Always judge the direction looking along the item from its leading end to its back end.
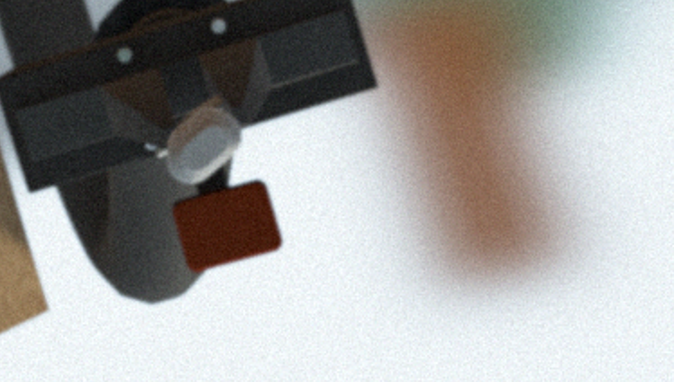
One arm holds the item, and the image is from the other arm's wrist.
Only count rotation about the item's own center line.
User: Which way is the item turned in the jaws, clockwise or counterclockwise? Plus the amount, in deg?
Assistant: 23° counterclockwise
